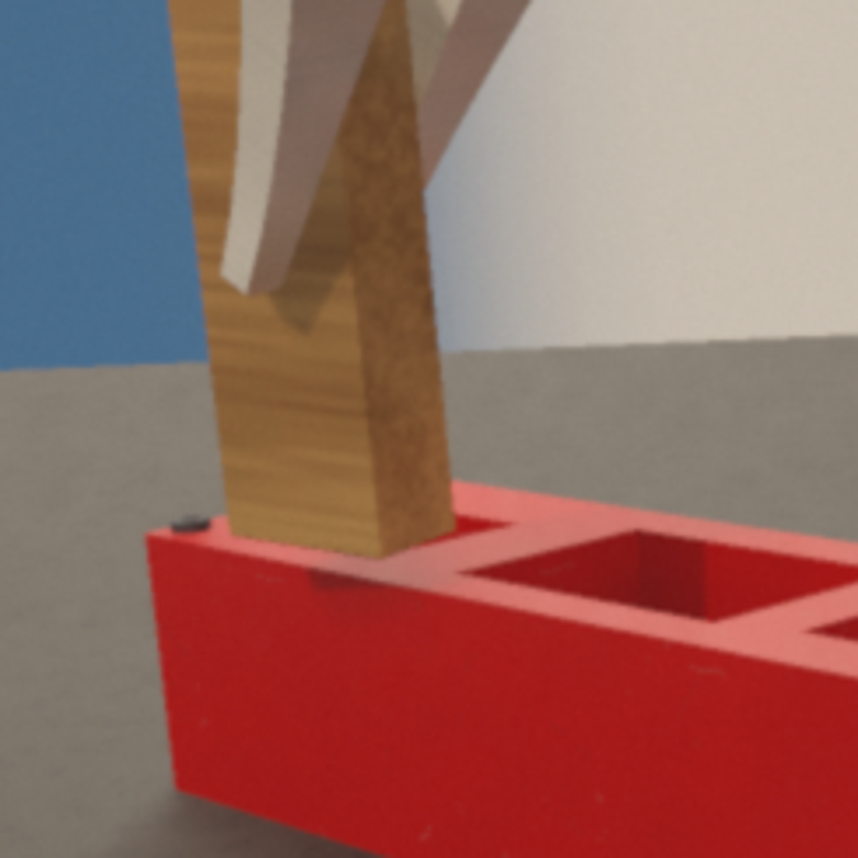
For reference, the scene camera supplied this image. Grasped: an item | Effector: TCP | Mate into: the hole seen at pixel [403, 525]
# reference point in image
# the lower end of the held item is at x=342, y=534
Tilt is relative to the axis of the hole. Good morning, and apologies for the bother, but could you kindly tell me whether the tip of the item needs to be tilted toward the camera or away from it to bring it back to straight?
Toward

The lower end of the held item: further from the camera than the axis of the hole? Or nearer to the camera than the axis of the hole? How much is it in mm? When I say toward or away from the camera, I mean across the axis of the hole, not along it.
Can't tell exactly from this view: probably between 42.0 mm nearer and 29.0 mm nearer. I'd look again from closer, or from another side.

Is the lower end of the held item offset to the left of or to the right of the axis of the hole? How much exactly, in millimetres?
left, 9.3 mm

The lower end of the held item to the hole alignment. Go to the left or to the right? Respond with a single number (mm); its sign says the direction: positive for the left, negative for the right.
-9.3

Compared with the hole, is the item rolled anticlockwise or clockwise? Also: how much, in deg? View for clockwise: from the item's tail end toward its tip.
anticlockwise, 12.6 degrees

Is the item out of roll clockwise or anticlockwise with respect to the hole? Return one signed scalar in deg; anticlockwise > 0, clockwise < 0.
12.6
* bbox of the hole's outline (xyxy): [289, 503, 520, 548]
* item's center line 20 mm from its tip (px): x=328, y=402
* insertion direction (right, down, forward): [0.06, 0.98, 0.20]
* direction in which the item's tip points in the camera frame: [0.05, 0.96, 0.28]
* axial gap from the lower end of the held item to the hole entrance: 6.3 mm
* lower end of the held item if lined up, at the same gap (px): x=399, y=486
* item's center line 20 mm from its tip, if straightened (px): x=328, y=400
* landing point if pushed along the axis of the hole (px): x=346, y=575
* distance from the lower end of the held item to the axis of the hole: 36.4 mm
